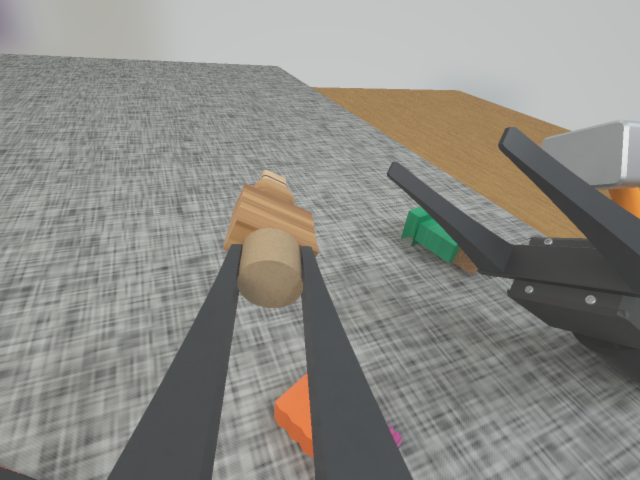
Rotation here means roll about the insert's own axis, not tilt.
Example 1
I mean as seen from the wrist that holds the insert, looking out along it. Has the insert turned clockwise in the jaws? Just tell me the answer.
yes
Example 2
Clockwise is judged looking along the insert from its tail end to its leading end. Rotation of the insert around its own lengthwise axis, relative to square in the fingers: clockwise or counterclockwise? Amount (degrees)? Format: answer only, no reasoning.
clockwise, 23°
